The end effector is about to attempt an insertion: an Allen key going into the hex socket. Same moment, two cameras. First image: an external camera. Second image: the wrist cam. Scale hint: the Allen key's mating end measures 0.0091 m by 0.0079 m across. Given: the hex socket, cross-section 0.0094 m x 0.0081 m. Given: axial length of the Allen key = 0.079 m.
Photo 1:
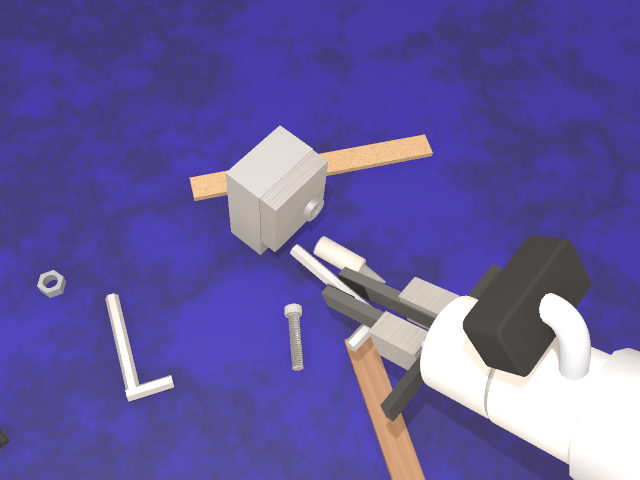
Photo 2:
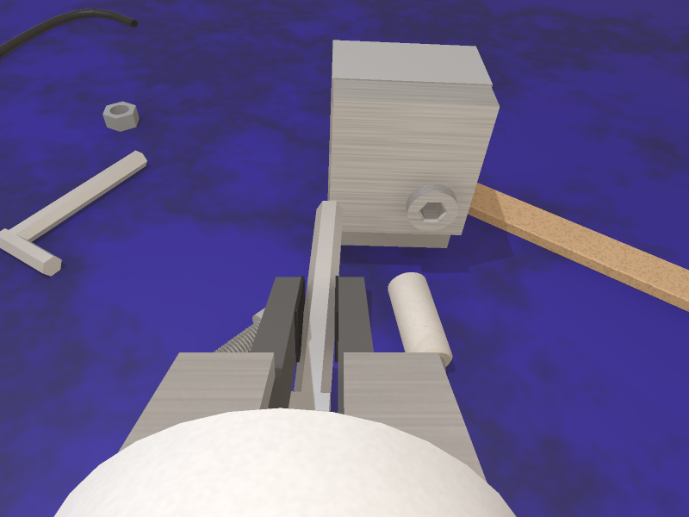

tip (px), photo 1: (293, 248)
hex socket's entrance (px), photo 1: (315, 210)
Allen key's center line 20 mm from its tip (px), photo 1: (315, 266)
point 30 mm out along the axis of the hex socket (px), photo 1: (348, 234)
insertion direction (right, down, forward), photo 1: [-0.77, -0.58, 0.27]
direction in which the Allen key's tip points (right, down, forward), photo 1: [-0.74, -0.61, 0.29]
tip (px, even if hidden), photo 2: (329, 208)
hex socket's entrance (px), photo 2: (432, 212)
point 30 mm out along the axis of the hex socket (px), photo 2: (444, 271)
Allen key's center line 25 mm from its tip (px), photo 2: (324, 261)
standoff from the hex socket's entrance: 12 mm
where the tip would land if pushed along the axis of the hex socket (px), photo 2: (330, 186)
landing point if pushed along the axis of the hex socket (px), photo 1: (280, 238)
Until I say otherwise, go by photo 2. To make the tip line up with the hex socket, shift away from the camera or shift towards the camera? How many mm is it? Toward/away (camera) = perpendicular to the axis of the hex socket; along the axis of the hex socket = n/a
17 mm away
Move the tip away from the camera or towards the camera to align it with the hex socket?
away
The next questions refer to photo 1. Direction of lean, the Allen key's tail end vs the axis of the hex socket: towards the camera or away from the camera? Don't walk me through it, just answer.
towards
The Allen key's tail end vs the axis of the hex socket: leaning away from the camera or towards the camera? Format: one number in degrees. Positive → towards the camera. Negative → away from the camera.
2
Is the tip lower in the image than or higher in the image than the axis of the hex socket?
lower
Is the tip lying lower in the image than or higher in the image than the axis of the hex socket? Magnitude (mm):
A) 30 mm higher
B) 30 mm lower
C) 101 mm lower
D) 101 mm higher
B
